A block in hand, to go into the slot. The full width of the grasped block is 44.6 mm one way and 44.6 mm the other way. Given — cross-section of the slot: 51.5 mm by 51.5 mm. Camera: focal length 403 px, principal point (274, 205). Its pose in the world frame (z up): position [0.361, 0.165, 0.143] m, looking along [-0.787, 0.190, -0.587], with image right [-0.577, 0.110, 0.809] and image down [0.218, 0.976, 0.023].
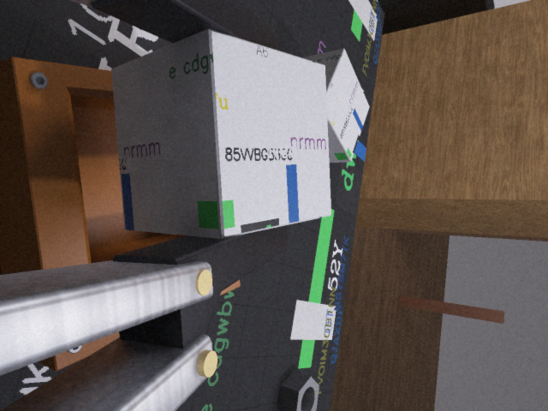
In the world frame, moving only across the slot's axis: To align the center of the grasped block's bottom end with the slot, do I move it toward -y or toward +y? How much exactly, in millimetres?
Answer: 7.9 mm +y
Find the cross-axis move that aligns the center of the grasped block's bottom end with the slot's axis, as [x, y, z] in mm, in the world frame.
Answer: [0.8, 7.9, 0.0]
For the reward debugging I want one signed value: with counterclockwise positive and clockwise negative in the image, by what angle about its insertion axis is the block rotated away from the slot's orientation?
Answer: -2.6°
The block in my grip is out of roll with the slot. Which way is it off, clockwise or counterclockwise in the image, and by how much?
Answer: Clockwise, by 2.6°.
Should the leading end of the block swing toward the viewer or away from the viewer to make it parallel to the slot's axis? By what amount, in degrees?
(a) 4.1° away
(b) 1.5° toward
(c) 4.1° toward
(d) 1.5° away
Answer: c
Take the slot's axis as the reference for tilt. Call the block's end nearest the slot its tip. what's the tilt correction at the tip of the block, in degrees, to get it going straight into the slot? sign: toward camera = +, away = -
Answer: +4.1°
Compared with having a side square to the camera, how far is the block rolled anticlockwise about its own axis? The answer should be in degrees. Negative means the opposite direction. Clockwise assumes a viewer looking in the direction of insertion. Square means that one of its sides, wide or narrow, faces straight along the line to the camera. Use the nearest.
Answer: -6.1
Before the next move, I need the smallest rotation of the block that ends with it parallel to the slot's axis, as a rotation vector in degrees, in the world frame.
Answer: [-2, -4, 0]
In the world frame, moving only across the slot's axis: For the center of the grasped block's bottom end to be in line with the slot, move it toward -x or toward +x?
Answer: +x
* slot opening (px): (156, 176)
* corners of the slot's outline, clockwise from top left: (73, 94), (204, 105), (215, 235), (95, 269)
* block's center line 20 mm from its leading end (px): (224, 146)
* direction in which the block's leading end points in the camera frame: [-0.76, -0.01, 0.65]
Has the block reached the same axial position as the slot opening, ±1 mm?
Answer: no
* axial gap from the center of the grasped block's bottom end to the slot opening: 14.0 mm
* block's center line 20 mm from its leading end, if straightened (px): (228, 147)
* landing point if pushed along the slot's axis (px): (154, 153)
